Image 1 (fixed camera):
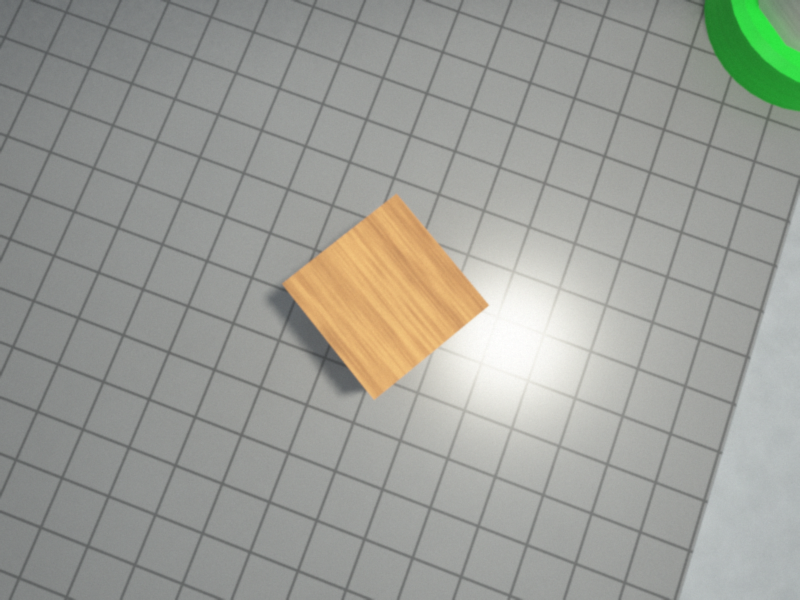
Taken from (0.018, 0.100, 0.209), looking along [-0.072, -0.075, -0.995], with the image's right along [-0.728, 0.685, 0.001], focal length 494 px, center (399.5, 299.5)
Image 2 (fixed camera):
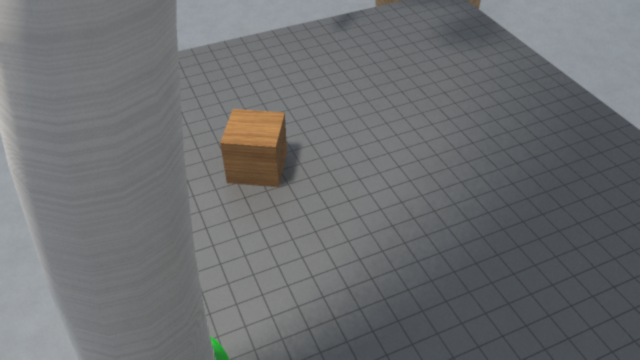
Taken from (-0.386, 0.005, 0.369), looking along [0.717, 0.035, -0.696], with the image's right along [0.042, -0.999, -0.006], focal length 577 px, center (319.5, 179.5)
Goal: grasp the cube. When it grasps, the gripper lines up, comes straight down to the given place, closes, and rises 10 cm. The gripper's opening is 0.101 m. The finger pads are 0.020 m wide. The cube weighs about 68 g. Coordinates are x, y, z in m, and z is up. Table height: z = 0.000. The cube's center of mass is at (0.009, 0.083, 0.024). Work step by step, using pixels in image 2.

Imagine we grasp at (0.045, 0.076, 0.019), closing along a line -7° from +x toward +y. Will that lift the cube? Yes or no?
Open fingertips: (255, 162) and (279, 97)
Their height above the table: 0.019 m
Way in: a finger hits the cube at (263, 139).
Answer: No
